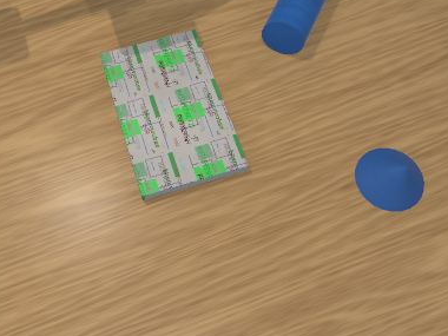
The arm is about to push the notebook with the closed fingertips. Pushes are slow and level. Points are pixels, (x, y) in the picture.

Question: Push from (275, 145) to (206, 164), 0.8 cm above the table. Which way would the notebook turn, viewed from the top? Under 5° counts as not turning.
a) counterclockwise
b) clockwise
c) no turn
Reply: b

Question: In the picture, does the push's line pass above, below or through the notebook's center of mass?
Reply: Below it
